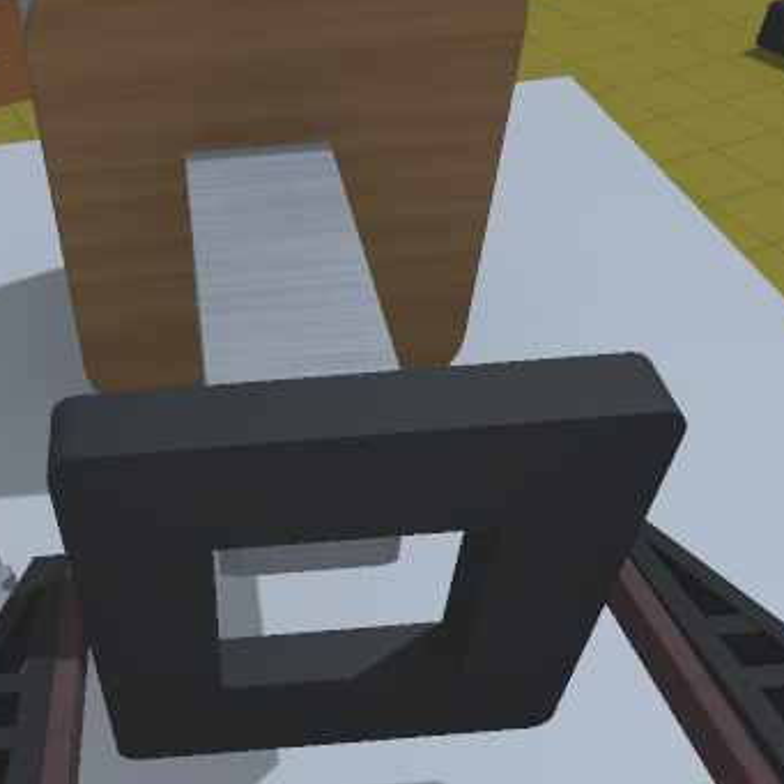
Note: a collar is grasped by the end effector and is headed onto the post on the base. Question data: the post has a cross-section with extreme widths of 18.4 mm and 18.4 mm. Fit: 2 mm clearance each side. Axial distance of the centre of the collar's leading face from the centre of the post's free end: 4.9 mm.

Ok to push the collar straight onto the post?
Yes. It's lined up and straight, so guide it straight on.
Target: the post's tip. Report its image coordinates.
[315, 524]
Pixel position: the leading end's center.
[336, 561]
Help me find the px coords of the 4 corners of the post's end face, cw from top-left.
[237, 478], [399, 465], [384, 565], [241, 576]
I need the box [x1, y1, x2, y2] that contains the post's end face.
[237, 465, 399, 576]
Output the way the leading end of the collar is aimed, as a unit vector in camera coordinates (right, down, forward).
[-0.06, -0.75, 0.66]
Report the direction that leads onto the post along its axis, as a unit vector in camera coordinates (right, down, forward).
[-0.06, -0.75, 0.66]
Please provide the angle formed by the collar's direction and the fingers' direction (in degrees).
13 degrees
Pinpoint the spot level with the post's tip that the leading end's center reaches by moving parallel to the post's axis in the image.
[328, 520]
